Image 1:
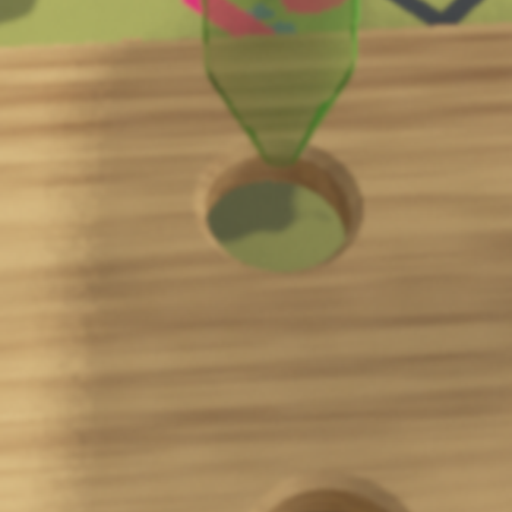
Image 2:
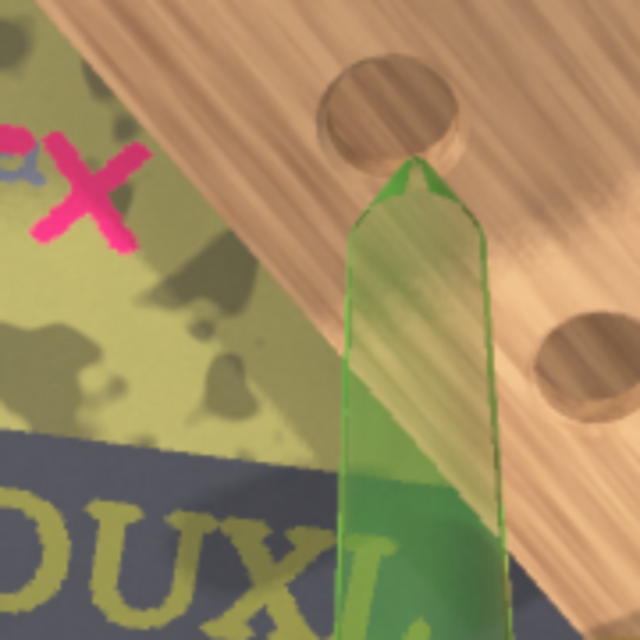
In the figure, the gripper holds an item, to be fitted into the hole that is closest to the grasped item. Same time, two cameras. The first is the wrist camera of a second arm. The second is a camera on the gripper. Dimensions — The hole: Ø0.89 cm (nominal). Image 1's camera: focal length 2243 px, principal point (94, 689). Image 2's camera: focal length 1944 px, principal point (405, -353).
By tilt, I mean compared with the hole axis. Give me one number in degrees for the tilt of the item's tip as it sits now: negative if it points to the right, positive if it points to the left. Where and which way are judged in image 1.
-6°
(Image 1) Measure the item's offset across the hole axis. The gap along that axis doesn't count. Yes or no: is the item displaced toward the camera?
Yes
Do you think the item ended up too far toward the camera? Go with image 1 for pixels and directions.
Yes
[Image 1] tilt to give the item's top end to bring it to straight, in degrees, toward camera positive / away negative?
+3°
